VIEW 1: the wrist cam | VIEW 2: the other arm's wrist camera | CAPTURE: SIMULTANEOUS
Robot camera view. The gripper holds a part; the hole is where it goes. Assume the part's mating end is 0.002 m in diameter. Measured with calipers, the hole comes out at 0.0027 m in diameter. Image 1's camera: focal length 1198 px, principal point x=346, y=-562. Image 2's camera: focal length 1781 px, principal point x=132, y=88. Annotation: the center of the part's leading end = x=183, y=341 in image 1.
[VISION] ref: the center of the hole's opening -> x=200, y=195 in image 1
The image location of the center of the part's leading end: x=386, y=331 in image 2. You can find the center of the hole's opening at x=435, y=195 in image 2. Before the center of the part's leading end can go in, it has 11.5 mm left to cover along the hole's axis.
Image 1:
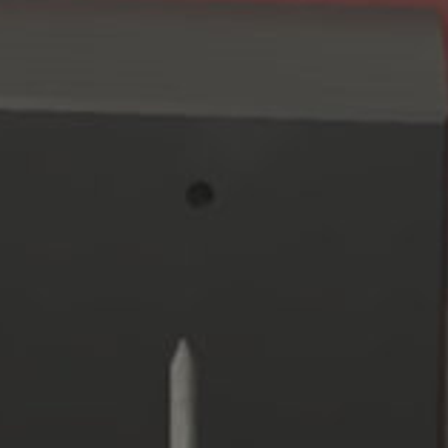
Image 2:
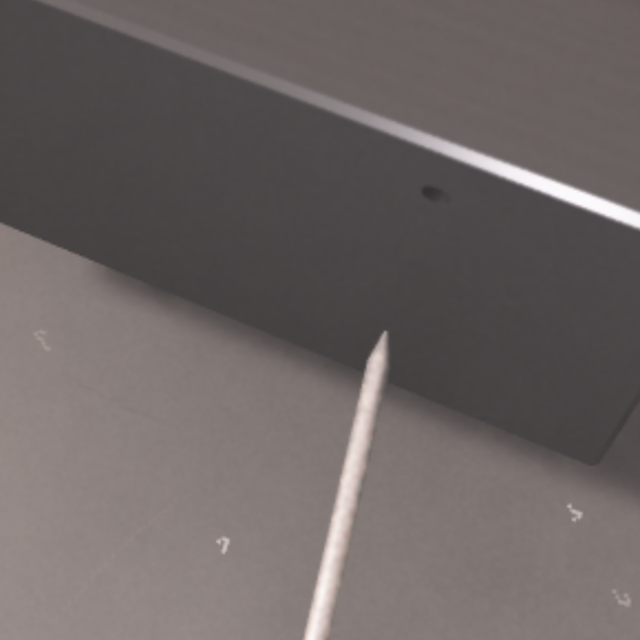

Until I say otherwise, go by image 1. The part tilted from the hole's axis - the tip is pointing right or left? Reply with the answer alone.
left
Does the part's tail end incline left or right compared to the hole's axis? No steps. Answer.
right
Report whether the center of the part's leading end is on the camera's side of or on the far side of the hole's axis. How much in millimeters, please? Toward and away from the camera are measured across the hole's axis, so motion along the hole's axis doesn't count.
5.5 mm to the far side
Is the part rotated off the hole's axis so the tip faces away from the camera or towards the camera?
away
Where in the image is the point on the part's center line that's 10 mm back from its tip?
x=183, y=433
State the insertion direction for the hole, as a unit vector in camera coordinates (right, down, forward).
[0.02, 0.00, 1.00]
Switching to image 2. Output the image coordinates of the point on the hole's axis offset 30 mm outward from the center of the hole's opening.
x=308, y=501
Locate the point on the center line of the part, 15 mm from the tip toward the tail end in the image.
x=349, y=492
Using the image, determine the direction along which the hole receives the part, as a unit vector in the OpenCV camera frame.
[0.42, -0.80, 0.43]
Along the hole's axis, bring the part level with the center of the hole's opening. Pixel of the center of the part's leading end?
x=431, y=223
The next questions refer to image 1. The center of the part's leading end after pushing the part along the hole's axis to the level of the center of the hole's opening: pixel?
x=201, y=252
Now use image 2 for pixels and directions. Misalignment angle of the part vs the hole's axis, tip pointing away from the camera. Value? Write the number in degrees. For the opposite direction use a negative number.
1
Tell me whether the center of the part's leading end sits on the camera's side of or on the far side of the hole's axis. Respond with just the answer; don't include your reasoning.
far side
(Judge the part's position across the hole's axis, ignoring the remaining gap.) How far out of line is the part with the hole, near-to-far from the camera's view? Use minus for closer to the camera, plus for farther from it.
+5.6 mm
